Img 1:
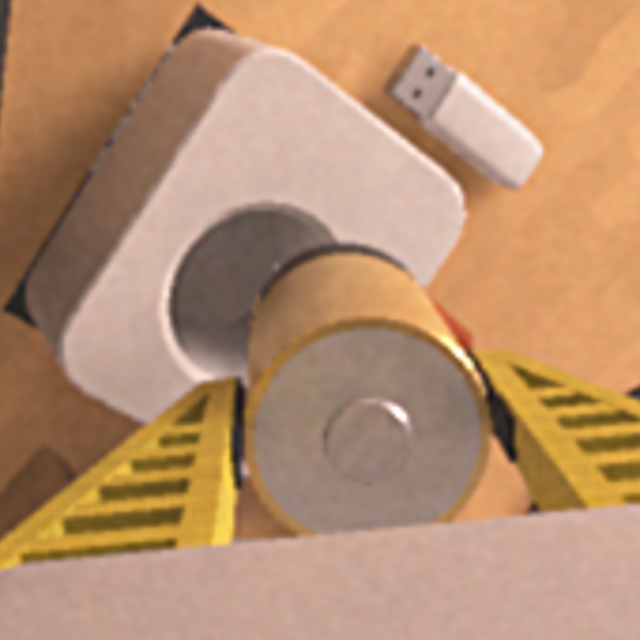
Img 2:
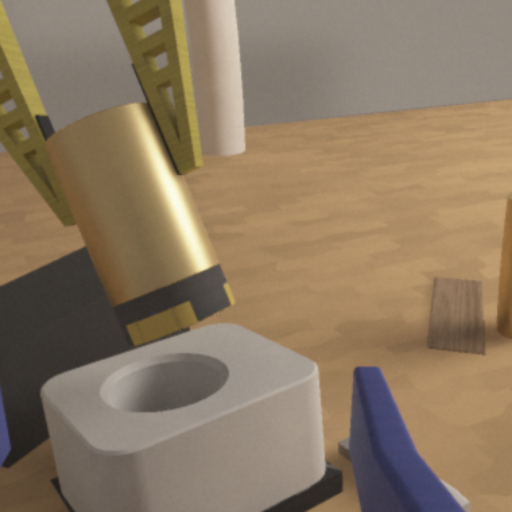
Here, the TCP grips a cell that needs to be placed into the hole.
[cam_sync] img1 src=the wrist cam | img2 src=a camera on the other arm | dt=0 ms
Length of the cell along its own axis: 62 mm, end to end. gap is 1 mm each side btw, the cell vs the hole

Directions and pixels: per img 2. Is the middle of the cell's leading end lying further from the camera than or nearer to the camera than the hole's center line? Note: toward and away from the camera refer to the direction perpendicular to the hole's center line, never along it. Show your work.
Img 2: tip at [182, 324], hole at [165, 380]
Img 1: tip at [341, 333], hole at [258, 302]
Let g be the gap along the axis, d the offset away from img 2's camera, and s the offset to the right in img 2
s ≈ 7.4 mm
In img 2 it looks 14.8 mm out along the axis: 0.9 g + 0.43 d - 0.01 s = 14.8
In img 1 it looks 15.0 mm out along the axis: 0.45 g - 0.86 d + 0.25 s = 15.0
Solving: g = 19.1 mm, d = -5.3 mm
Answer: Nearer

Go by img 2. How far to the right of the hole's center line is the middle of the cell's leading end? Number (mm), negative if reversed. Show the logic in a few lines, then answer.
Tip at [182, 324], hole at [165, 380]
Gap along the axis ≈ 18.9 mm
Pushed straight in, it lands at [191, 383]
Its miss has a component of 25.1 px to the right
Scale that way ≈ 3.38 px/mm
Offset = 25.1 / 3.38 = 7.4 mm
Answer: 7.4

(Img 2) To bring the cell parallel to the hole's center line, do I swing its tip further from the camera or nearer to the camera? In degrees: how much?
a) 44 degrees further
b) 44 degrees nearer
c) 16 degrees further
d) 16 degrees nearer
c

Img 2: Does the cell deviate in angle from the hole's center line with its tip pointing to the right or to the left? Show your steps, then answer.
Tip at [182, 324]
50 mm back along its center line: [115, 162]
If it were straight, that would be at [158, 150]
The difference has a component of 45.4 px to the left
At about 3.69 px/mm, that's 45.4 / 3.69 = 12.3 mm
Its back end leans asin(12.3 / 50) = 14° that way, so its tip points to the right
Answer: Right
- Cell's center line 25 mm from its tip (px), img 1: [350, 368]
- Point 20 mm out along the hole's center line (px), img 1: [296, 336]
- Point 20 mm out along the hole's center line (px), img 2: [155, 318]
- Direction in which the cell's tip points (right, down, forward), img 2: [0.38, 0.92, 0.06]
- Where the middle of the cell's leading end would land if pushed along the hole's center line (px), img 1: [302, 302]

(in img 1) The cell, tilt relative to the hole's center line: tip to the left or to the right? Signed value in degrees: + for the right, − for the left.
20

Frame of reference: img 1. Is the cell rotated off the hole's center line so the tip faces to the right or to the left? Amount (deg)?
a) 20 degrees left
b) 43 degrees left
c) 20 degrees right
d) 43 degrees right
c
